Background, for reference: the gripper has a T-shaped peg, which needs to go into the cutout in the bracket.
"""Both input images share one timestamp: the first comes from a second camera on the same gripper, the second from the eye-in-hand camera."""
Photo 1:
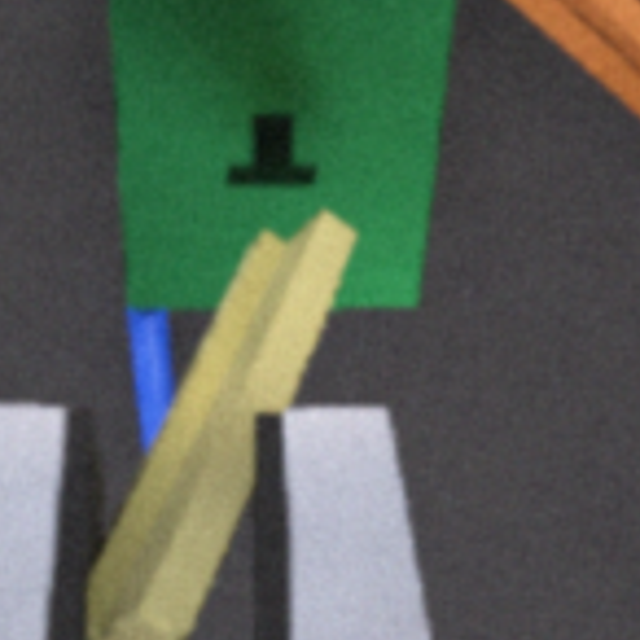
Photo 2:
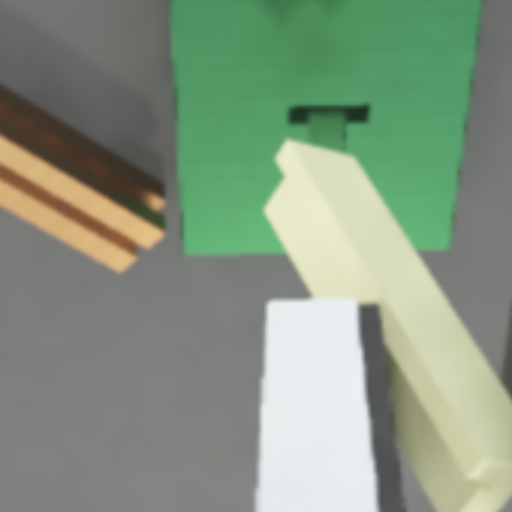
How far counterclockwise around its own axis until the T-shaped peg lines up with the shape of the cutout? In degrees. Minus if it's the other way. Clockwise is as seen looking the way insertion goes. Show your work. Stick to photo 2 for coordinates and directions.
Across its tip, its midline runs from (279, 207) to (317, 149)
Matched to the cutout, that would run from (297, 206) to (298, 150)
So it's rolled about 32° clockwise
Final answer: +32
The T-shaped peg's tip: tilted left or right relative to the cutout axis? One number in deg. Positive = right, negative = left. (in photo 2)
-20
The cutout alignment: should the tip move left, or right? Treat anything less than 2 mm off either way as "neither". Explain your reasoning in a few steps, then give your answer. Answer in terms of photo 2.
Tip at (297, 178), cutout at (327, 136)
Gap along the axis ≈ 11.6 mm
Pushed straight in, it lands at (293, 115)
Its miss has a component of 31.7 px left
Scale that way ≈ 8.01 px/mm
Offset = 31.7 / 8.01 = 4.0 mm
Final answer: right
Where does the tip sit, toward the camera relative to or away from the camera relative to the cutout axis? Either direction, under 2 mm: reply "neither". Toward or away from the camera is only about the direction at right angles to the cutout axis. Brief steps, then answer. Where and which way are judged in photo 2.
Photo 2: tip at (297, 178), cutout at (327, 136)
Photo 1: tip at (315, 242), cutout at (272, 150)
Let g be the gap along the axis, d the offset away from photo 2's camera, and s the offset to the right in photo 2
s ≈ -4.0 mm
In photo 2 it looks 4.6 mm out along the axis: 0.67 g + 0.75 d + 0.01 s = 4.6
In photo 1 it looks 10.2 mm out along the axis: 0.61 g - 0.79 d + 0.01 s = 10.2
Solving: g = 11.5 mm, d = -4.1 mm
Final answer: toward
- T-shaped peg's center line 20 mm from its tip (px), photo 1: (256, 376)
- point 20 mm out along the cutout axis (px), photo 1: (279, 271)
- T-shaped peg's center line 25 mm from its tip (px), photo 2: (384, 321)
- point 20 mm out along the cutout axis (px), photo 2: (336, 250)
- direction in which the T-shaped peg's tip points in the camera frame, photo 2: [-0.34, -0.70, 0.63]
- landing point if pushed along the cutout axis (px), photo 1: (309, 175)
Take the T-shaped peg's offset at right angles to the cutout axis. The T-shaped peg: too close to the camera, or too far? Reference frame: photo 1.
Too far
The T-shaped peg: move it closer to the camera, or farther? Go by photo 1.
Closer
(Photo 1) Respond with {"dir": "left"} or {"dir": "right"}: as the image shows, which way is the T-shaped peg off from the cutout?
{"dir": "right"}
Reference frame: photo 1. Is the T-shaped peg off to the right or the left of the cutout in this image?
The right
